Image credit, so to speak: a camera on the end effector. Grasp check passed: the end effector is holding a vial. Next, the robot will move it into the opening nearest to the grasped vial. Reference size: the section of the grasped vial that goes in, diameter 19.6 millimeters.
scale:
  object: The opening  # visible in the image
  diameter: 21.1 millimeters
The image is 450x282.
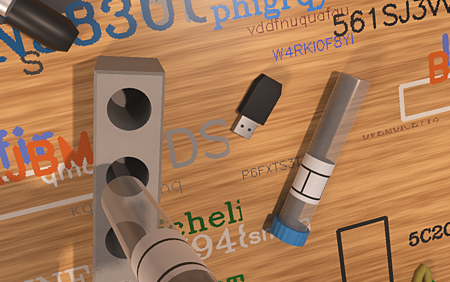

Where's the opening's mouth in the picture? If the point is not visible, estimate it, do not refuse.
[127, 176]

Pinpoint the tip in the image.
[123, 196]

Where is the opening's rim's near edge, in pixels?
[127, 156]

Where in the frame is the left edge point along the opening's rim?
[105, 178]

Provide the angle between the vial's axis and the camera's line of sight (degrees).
25°

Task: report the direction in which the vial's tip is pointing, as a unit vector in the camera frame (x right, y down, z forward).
[-0.40, -0.20, 0.89]

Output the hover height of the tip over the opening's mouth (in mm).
30.7 mm

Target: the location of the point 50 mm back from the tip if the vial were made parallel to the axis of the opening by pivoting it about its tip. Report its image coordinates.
[124, 256]

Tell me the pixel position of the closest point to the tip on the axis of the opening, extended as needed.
[128, 202]

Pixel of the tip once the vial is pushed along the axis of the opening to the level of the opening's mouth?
[123, 171]

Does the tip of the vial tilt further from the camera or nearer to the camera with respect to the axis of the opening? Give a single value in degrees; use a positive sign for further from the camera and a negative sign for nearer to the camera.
+1

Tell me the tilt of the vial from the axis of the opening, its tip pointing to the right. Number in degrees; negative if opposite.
-12

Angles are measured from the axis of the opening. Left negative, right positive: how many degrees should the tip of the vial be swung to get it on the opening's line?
12°

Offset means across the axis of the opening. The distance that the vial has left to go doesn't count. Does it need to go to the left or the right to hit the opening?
right

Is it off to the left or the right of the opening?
left

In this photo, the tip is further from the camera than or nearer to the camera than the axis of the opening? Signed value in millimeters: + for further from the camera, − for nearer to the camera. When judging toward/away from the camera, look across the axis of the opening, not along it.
-2.8

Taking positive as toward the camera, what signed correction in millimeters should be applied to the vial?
-2.8 mm
